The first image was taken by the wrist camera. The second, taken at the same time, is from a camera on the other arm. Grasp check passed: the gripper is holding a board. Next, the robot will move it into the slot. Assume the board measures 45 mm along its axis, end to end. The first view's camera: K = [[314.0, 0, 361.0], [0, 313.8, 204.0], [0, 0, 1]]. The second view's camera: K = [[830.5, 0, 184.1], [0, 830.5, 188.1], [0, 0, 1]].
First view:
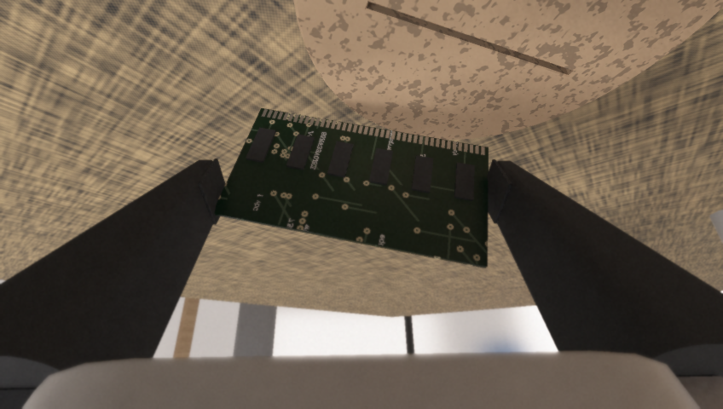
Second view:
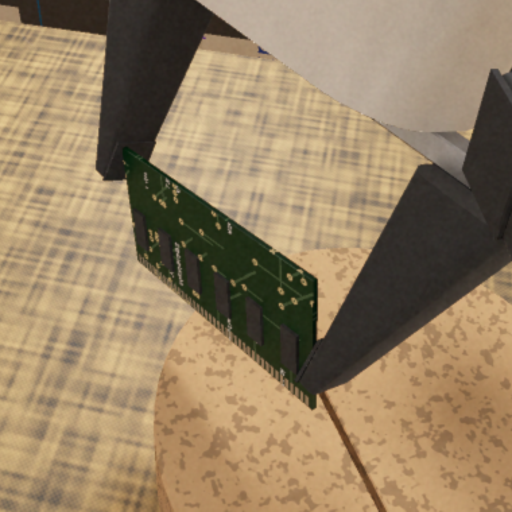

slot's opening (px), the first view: (481, 43)
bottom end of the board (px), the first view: (372, 128)
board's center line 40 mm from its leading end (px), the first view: (349, 226)
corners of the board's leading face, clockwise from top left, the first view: (266, 108), (482, 145), (481, 148), (267, 111)
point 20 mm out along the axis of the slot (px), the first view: (492, 87)
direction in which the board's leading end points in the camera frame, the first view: [0.19, -0.87, 0.46]
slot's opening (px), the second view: (338, 424)
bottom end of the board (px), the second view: (216, 326)
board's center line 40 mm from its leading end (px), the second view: (208, 217)
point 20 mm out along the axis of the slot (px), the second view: (347, 389)
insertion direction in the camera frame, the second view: [0.00, 0.70, 0.71]
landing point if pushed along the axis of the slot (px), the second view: (215, 367)
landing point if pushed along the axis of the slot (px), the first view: (370, 82)
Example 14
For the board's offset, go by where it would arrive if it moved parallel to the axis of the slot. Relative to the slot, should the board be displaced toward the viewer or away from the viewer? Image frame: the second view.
Toward the viewer
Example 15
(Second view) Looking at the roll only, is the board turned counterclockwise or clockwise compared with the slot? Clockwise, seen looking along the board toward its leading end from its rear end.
counterclockwise
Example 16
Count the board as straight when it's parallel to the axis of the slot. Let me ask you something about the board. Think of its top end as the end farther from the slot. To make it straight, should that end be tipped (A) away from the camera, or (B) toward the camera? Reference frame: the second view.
B
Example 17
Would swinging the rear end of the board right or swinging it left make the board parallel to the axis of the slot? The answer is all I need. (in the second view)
right
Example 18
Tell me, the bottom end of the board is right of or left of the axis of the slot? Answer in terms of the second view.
left
